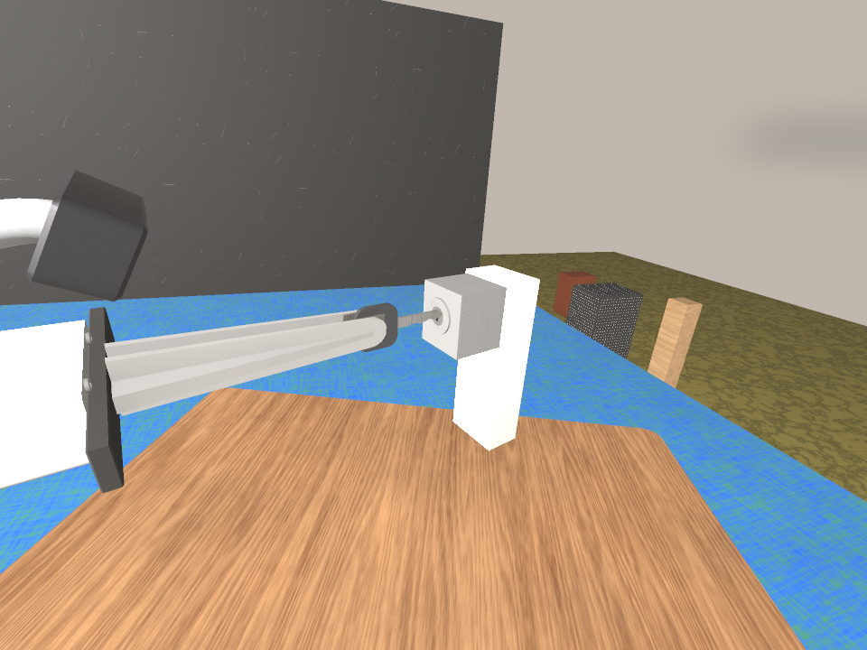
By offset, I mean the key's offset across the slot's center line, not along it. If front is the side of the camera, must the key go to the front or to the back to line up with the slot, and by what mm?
To the back, 4.9 mm.

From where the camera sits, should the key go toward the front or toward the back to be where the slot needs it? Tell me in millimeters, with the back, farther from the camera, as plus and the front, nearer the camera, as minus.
+4.9 mm

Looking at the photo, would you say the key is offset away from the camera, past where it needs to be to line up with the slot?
No
